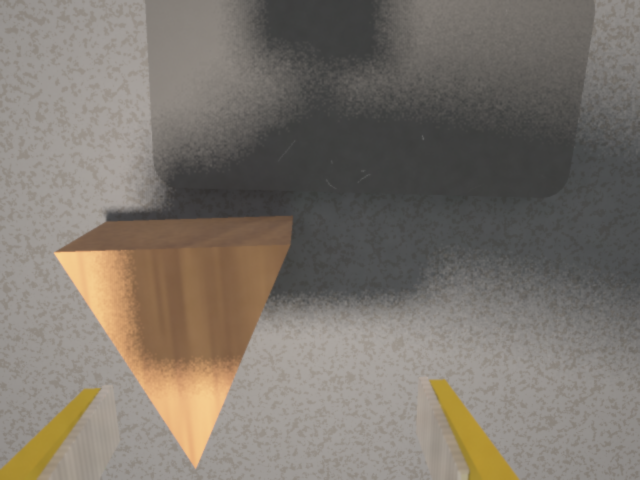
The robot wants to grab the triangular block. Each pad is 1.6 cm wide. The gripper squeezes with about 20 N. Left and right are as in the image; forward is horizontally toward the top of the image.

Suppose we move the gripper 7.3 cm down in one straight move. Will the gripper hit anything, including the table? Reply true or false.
true
